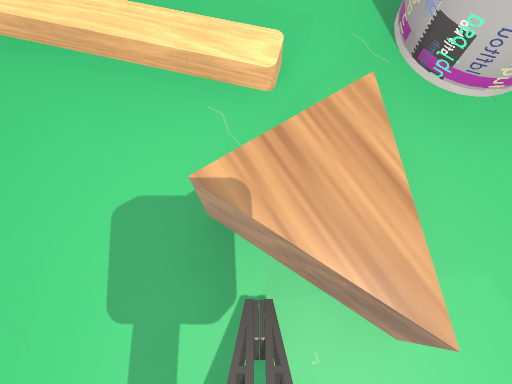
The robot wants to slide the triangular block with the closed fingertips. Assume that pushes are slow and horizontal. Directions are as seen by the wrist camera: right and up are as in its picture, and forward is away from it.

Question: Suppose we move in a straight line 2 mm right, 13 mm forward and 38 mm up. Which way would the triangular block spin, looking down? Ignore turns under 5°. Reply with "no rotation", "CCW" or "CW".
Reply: CW
